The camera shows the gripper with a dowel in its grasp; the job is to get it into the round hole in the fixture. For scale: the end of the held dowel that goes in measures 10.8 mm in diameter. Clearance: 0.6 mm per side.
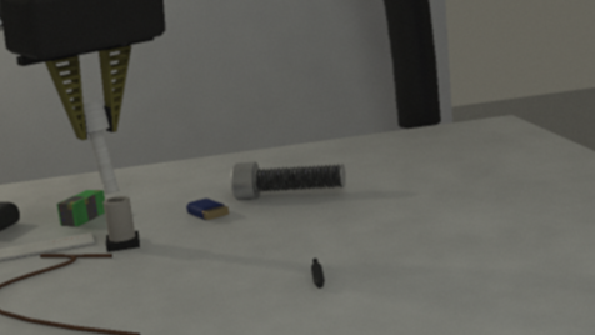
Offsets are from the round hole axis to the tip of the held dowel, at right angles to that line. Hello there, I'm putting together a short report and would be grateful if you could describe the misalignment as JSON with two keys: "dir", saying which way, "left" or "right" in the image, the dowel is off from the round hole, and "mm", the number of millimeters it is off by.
{"dir": "left", "mm": 2.2}

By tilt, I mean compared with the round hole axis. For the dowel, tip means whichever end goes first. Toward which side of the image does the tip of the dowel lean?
Right

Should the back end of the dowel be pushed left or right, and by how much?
Right, 6°

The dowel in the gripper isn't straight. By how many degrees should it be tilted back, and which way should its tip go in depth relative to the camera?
10°, tip away from the camera

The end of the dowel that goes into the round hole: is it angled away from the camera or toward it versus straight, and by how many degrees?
Toward the camera, 10°

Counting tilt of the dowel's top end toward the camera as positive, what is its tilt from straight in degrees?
-10°
